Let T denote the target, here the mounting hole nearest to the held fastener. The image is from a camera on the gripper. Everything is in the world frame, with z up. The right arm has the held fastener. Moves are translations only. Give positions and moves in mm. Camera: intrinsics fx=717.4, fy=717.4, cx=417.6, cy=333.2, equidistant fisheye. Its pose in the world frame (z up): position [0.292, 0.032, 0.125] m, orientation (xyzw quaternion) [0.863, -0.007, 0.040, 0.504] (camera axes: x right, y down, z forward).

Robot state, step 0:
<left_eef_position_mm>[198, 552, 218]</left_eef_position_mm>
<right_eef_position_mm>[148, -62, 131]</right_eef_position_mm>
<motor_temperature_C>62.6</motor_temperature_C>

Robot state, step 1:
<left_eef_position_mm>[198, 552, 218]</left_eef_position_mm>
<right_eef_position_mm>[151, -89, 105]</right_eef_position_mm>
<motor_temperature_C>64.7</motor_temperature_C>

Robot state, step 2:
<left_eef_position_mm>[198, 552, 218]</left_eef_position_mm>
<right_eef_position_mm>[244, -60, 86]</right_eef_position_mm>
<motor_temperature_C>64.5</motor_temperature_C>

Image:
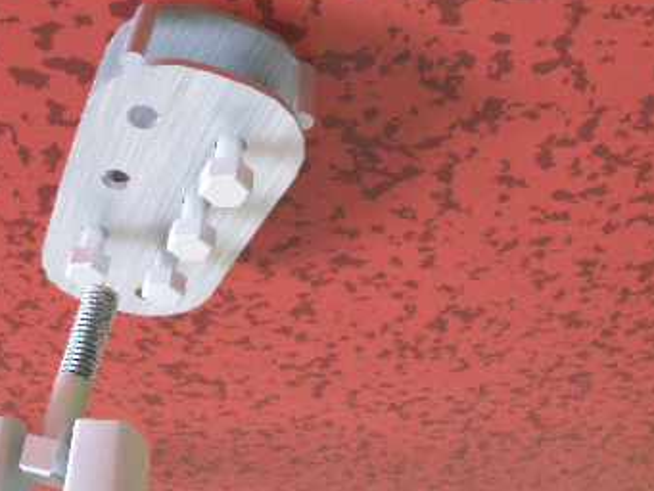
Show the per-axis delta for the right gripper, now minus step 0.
[96, 2, -45]

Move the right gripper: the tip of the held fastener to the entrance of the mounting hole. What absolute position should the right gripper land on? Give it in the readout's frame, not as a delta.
[243, -63, 43]
